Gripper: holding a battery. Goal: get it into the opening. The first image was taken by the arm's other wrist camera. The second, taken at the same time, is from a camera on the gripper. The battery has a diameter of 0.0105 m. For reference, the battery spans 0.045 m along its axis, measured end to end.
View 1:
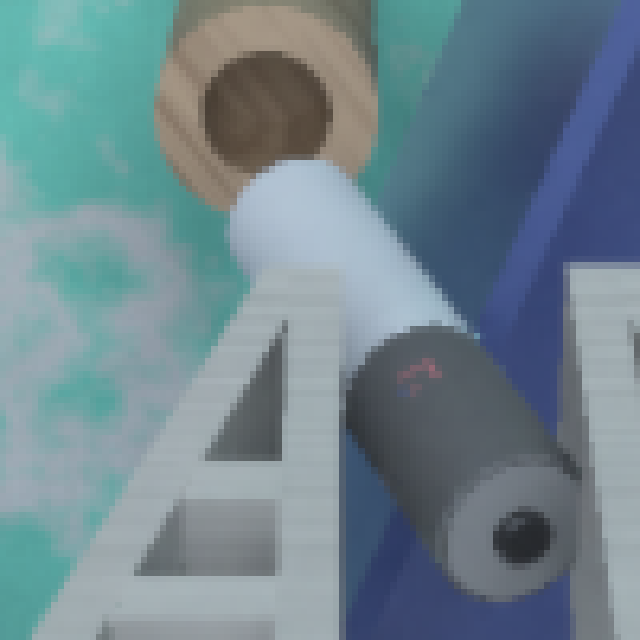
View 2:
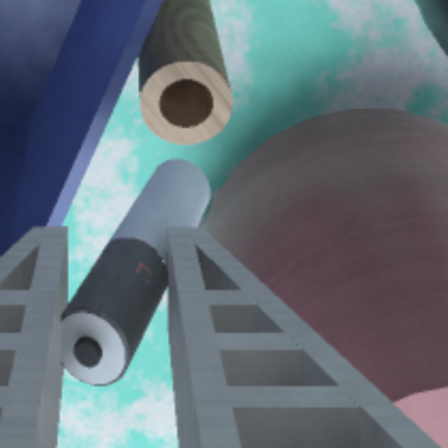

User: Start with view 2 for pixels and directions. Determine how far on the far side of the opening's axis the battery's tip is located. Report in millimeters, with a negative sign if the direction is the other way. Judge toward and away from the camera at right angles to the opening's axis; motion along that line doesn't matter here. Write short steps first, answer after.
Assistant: View 2: leading end at [181, 187], opening at [186, 103]
View 1: leading end at [294, 221], opening at [266, 114]
Let g be the gap along the axis, d the offset away from view 2's camera, and s the offset to the right in view 2
s ≈ -2.9 mm
In view 2 it looks 13.6 mm out along the axis: 0.51 g + 0.86 d + 0.01 s = 13.6
In view 1 it looks 7.6 mm out along the axis: 0.29 g - 0.93 d + 0.22 s = 7.6
Solving: g = 27.3 mm, d = -0.3 mm
Final answer: -0.3

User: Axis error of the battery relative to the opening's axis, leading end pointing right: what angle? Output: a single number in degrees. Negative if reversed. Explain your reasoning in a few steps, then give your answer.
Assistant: Leading end at [181, 187]
30 mm back along its center line: [125, 285]
If it were straight, that would be at [195, 319]
The difference has a component of 65.8 px left
At about 7.12 px/mm, that's 65.8 / 7.12 = 9.2 mm
Its rear end leans asin(9.2 / 30) = 18° that way, so its leading end points right
Final answer: 18

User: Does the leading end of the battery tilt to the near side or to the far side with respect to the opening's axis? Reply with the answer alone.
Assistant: far side

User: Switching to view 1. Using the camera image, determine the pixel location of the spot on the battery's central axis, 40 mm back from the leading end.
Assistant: [494, 498]

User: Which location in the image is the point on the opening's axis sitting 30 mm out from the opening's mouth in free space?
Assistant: [254, 233]

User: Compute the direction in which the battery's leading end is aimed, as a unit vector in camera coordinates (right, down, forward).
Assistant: [-0.33, -0.45, 0.83]

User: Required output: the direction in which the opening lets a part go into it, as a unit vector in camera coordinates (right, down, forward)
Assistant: [0.00, -0.35, 0.94]

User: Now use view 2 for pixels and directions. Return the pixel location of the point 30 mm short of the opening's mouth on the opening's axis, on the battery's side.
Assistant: [199, 197]

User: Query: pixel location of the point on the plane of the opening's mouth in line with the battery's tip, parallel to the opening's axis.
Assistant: [171, 103]

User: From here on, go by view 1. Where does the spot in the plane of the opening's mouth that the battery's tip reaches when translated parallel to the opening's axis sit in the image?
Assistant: [300, 114]
